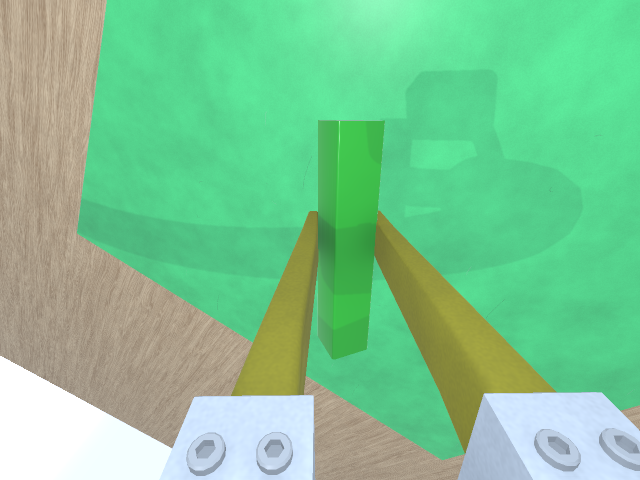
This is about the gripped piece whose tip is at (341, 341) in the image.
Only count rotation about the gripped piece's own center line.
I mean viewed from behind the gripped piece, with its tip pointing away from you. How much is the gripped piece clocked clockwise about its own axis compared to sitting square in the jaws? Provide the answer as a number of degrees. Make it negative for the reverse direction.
-22.5

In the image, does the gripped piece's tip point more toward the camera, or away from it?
Away
